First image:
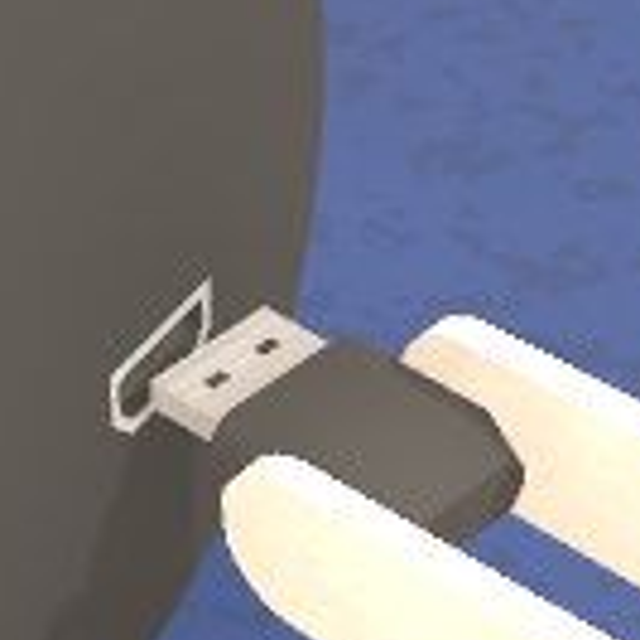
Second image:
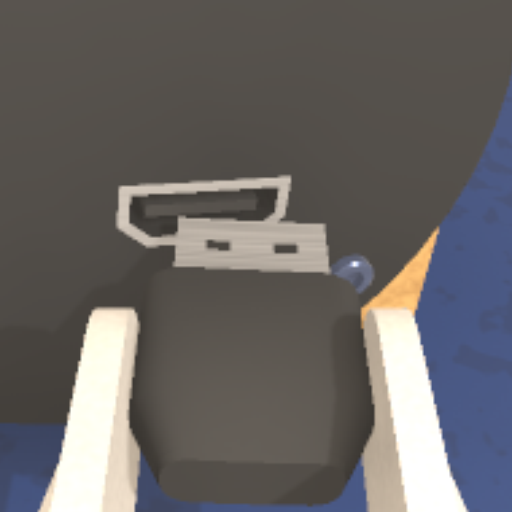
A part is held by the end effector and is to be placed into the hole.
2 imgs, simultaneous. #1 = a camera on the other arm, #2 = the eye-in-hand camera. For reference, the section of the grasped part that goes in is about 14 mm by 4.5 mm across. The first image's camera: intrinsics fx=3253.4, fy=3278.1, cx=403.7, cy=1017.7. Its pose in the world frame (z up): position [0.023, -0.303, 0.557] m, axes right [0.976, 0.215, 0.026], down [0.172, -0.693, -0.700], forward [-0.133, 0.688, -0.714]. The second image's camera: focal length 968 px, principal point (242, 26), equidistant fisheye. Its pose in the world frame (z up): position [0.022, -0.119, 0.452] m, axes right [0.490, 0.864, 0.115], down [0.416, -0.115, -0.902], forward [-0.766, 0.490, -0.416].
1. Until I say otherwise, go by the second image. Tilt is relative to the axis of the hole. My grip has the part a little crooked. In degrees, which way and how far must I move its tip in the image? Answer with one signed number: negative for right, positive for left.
15°
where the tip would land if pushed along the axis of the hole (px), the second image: (244, 225)
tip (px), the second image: (250, 237)
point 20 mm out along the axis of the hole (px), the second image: (263, 356)
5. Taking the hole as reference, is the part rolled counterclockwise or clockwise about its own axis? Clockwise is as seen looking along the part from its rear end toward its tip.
counterclockwise
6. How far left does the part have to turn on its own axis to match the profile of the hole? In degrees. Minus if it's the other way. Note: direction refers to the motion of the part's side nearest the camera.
-3
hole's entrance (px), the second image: (203, 212)
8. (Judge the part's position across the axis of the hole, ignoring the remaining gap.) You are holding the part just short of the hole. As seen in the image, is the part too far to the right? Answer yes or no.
Yes
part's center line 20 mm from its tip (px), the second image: (251, 387)
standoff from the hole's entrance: 2 mm
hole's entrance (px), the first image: (161, 364)
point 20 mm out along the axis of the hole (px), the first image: (371, 430)
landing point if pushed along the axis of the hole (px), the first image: (186, 357)
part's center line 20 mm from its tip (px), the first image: (379, 463)
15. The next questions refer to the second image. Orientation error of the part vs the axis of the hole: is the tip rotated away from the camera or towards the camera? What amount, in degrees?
6° away
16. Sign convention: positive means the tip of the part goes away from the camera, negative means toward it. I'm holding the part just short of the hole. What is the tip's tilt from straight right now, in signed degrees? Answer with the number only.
6
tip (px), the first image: (207, 363)
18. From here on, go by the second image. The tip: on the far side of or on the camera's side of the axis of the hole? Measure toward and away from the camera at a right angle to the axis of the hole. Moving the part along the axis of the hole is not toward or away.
far side
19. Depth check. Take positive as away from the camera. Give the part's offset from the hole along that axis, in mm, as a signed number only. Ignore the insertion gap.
+4
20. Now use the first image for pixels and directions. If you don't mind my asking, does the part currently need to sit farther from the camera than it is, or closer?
closer
